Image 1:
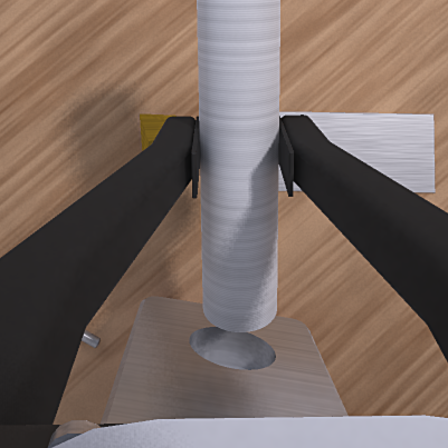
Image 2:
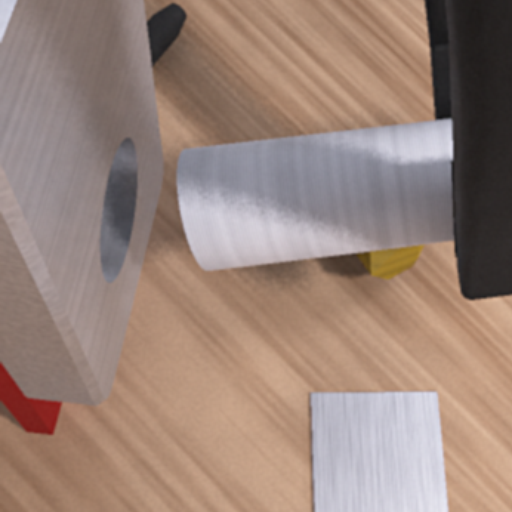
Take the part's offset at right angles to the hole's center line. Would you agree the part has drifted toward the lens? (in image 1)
Yes
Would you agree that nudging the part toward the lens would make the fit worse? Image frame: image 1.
Yes
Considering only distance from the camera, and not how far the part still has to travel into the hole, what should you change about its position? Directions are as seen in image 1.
Move it farther from the camera
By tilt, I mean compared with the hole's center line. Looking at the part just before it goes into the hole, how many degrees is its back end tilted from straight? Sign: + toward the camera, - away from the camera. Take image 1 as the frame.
+17°
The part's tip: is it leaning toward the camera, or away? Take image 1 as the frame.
away
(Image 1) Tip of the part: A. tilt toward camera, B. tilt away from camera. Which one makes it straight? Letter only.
A
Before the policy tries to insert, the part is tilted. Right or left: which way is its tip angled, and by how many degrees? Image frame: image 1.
Right, 8 degrees
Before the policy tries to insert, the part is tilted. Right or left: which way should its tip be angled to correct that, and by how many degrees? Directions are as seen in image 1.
Left, 8 degrees
